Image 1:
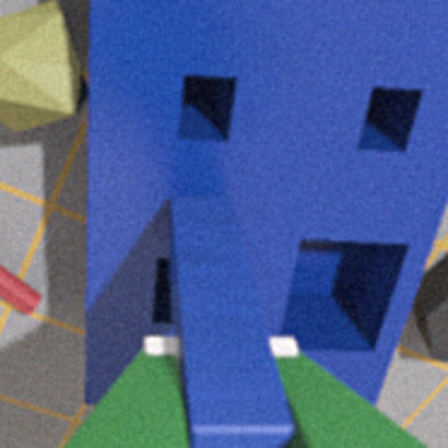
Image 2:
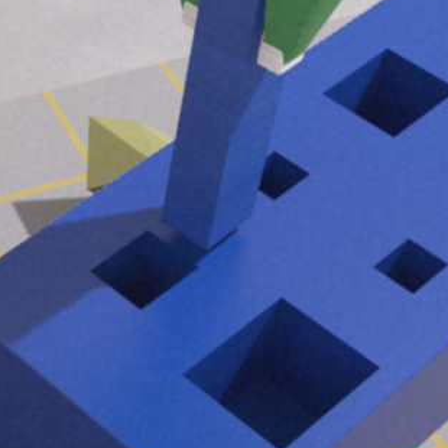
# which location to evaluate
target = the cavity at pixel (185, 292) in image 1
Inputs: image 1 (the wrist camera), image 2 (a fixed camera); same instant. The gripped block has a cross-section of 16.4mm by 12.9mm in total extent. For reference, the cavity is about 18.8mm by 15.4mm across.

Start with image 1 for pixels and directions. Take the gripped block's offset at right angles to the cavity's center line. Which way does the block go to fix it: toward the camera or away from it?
Away from the camera, 17.7 mm.

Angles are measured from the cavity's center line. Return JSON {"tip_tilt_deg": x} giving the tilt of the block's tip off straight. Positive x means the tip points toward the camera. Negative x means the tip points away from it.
{"tip_tilt_deg": -4}

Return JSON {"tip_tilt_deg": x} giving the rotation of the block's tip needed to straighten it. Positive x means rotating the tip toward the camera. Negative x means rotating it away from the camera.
{"tip_tilt_deg": 4}

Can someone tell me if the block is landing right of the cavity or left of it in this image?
It's landing right of it.

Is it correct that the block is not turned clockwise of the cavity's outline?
Yes

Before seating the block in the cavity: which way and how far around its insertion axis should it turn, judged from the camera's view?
clockwise 3°
